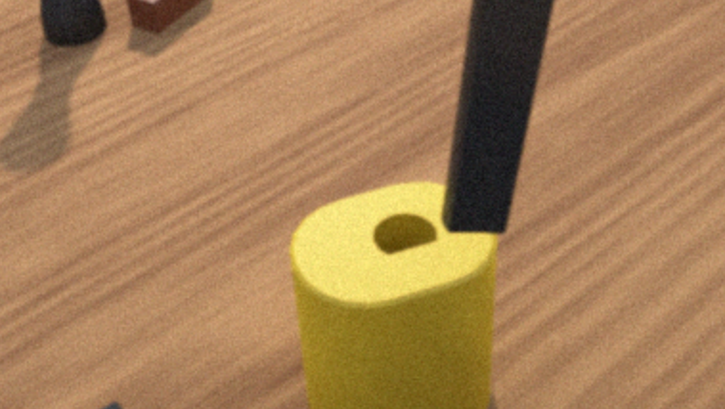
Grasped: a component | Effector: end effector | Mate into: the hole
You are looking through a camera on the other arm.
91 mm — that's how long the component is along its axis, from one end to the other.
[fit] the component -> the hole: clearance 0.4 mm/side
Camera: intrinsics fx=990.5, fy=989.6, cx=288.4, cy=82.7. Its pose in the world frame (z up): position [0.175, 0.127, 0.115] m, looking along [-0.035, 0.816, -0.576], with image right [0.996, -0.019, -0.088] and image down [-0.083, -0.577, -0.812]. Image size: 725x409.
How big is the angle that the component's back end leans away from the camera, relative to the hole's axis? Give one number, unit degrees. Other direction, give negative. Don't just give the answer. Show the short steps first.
If it were straight, the component would be seen about 47° from end-on
It's seen about 44° from end-on
Its back end leans 47 - 44 = 3° nearer to the camera, so its tip points further from the camera
Final answer: -3
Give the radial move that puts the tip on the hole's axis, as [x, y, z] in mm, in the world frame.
[-9.3, 11.9, 0.0]
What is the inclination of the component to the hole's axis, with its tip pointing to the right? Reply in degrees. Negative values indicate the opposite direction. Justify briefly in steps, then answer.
Tip at (474, 219)
30 mm back along its center line: (502, 62)
If it were straight, that would be at (478, 53)
The difference has a component of 22.6 px to the right
At about 7.71 px/mm, that's 22.6 / 7.71 = 2.9 mm
Its back end leans asin(2.9 / 30) = 6° that way, so its tip points to the left
Final answer: -6
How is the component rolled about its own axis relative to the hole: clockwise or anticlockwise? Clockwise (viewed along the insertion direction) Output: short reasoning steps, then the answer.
Across its tip, its midline runs from (441, 218) to (507, 219)
Matched to the hole, that would run from (443, 226) to (504, 212)
So it's rolled about 18° clockwise
Final answer: Clockwise
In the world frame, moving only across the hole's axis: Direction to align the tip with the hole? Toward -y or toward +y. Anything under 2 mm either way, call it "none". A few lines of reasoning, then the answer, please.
Move to the right ≈ -10.9 mm, along [0.99, -0.14, 0.00]
Move further from the camera ≈ 10.5 mm, along [0.14, 0.99, 0.00]
y: -10.9 × -0.14 + 10.5 × 0.99 = 11.9 mm
Final answer: +y
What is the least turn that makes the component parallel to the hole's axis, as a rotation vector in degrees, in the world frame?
[-4, -5, 0]
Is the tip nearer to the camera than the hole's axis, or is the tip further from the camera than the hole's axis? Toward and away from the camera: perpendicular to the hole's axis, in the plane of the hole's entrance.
Nearer
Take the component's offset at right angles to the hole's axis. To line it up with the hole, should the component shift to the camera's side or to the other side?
the other side
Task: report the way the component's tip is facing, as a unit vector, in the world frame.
[-0.09, 0.07, -0.99]
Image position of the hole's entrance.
(405, 235)
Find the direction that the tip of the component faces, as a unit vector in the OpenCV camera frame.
[0.00, 0.77, 0.63]
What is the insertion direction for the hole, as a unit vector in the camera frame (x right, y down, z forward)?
[0.09, 0.81, 0.58]
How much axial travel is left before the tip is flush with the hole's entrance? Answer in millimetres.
13.9 mm
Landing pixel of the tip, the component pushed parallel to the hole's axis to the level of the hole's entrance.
(472, 283)
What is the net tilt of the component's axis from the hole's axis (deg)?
7°
